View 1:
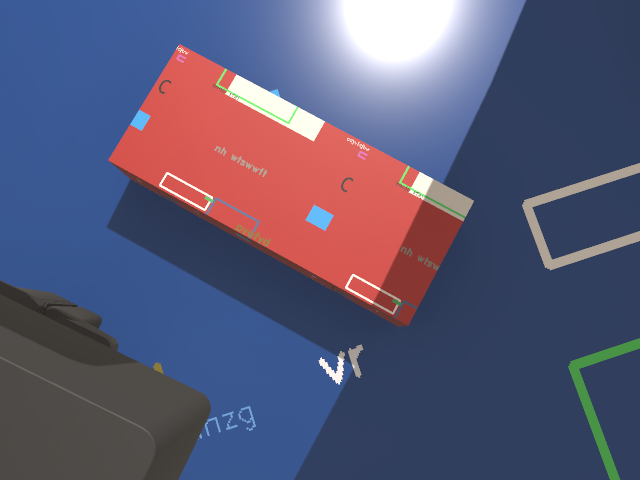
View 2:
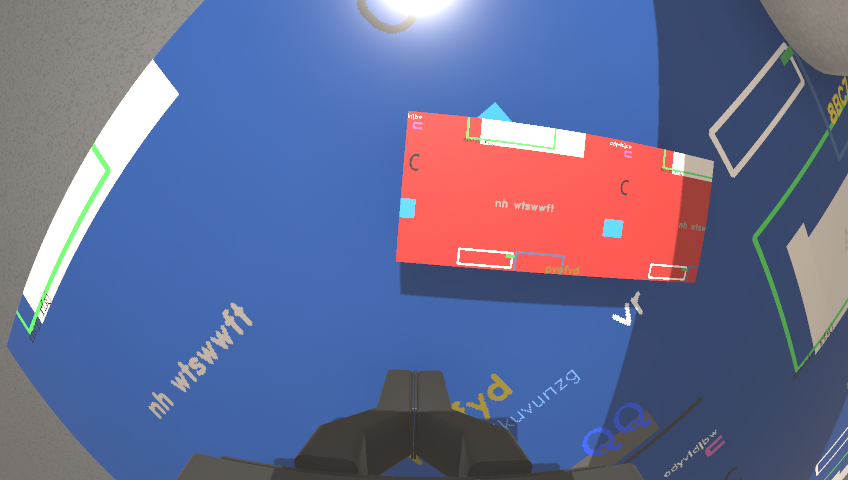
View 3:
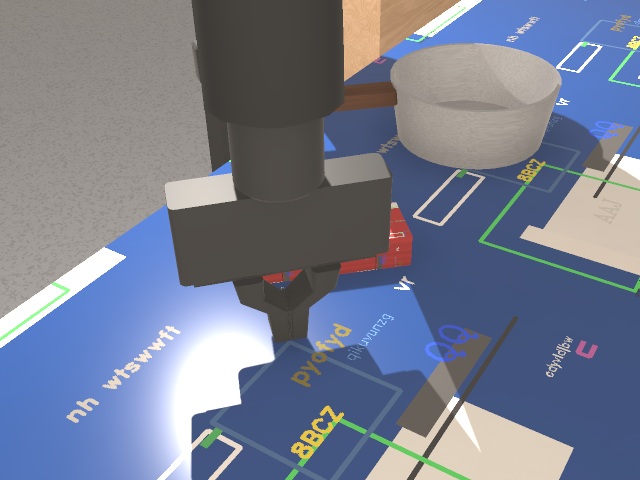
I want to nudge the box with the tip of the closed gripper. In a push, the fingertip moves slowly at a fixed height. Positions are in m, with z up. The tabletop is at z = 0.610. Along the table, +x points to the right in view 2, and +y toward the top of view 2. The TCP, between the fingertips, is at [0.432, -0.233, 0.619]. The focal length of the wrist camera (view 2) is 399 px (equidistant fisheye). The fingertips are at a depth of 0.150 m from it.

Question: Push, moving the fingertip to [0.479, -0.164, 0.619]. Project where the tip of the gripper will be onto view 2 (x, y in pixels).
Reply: [545, 221]

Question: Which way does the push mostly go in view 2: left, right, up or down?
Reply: up

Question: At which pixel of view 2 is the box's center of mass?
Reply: [563, 201]

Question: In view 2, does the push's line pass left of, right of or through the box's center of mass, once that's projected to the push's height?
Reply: Through it

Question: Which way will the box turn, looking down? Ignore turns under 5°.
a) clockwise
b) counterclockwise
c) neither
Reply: c
